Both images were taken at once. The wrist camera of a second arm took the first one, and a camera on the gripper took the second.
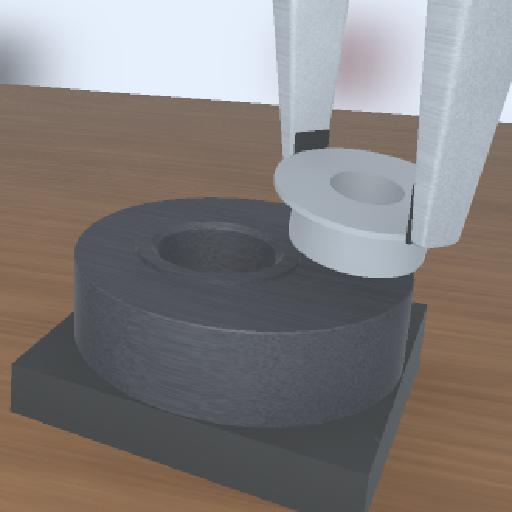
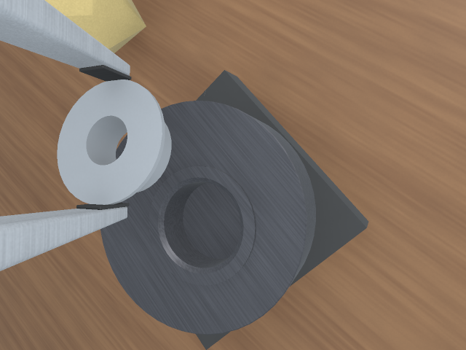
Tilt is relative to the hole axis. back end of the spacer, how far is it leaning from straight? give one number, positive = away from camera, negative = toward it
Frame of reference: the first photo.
-8.0°
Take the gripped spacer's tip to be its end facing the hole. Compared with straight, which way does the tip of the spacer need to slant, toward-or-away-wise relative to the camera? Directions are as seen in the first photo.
Toward the camera
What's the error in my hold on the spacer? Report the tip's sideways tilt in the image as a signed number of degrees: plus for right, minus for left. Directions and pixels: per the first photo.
-4.9°
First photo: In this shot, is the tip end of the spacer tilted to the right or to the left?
It's tilted to the left.
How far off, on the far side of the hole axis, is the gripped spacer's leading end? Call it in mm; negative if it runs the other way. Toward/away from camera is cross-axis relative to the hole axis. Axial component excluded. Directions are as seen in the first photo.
-12.0
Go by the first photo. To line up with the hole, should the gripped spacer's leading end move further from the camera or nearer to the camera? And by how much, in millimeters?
12.0 mm further
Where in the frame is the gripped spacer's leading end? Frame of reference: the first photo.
(354, 241)
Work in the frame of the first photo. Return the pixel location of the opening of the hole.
(216, 245)
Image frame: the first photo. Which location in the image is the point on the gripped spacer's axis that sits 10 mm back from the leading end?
(361, 211)
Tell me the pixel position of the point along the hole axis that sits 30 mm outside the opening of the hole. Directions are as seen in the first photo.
(221, 158)
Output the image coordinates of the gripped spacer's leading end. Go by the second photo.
(134, 150)
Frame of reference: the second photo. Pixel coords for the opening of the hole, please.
(198, 225)
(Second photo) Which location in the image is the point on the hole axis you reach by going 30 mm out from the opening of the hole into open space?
(160, 236)
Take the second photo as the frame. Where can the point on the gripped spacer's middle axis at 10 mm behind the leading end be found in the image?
(119, 145)
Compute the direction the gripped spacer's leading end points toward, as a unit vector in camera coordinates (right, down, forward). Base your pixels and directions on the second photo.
[0.36, 0.19, 0.91]
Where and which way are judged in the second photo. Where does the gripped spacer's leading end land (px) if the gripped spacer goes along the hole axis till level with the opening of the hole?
(148, 152)
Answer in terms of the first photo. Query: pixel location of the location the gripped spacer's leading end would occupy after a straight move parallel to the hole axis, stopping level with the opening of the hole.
(351, 275)
